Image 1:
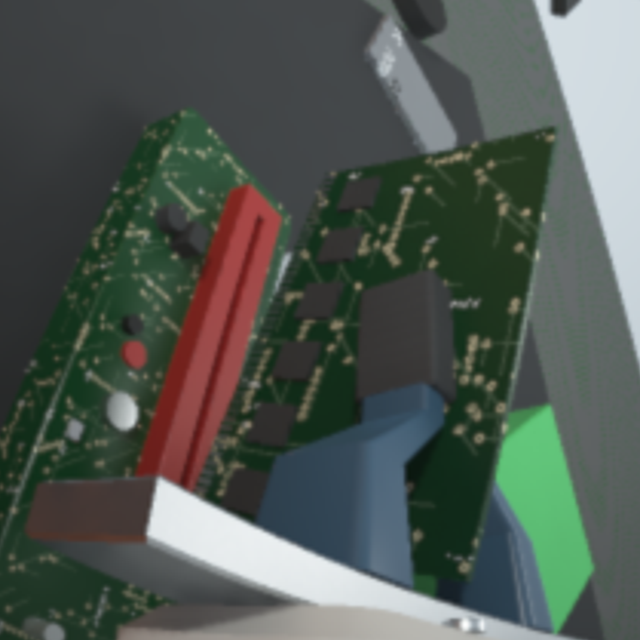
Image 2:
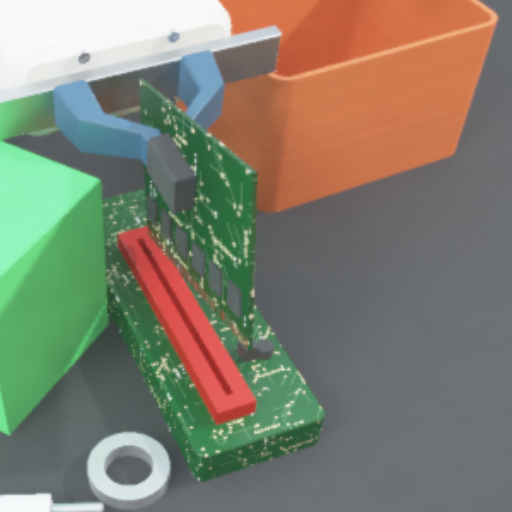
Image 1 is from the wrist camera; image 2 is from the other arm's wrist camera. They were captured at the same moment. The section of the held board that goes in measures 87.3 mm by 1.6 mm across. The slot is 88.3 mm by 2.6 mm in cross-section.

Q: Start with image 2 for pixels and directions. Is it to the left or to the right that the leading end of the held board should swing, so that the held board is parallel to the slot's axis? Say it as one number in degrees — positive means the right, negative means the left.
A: -4

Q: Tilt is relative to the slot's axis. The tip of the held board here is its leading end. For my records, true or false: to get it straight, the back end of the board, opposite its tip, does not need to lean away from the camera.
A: True

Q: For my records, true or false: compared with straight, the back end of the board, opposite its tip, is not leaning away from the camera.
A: False

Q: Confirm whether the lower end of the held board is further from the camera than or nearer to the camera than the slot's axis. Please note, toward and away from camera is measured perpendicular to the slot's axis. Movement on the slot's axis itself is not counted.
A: nearer

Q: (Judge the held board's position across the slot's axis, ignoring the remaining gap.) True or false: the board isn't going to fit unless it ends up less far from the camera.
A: False

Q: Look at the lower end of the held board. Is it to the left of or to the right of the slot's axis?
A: right

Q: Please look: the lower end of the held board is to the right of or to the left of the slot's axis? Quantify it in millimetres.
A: right, 4.6 mm
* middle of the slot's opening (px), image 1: (219, 361)
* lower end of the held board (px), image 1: (261, 330)
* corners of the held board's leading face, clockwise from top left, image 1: (322, 180), (325, 184), (192, 508), (186, 505)
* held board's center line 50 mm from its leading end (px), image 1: (465, 325)
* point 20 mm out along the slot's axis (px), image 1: (289, 349)
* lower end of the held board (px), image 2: (195, 286)
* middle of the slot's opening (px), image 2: (181, 310)
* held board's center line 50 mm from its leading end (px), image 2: (192, 154)
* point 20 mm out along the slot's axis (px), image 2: (182, 270)
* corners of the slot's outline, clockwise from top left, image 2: (137, 240), (143, 239), (232, 390), (225, 392)
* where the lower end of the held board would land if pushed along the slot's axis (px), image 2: (193, 314)
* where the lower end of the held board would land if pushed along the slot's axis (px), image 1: (214, 339)

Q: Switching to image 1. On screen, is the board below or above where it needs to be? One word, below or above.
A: above

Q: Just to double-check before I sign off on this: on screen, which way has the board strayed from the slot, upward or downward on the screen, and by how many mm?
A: Upward, 5.1 mm
